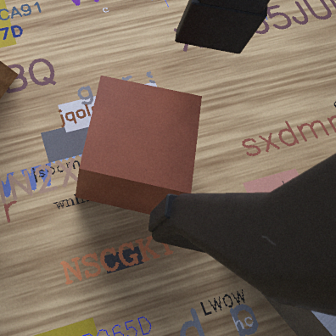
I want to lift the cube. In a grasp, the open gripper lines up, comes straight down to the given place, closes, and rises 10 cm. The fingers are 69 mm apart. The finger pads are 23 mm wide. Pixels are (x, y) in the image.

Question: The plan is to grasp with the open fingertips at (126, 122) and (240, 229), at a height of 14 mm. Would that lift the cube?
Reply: No
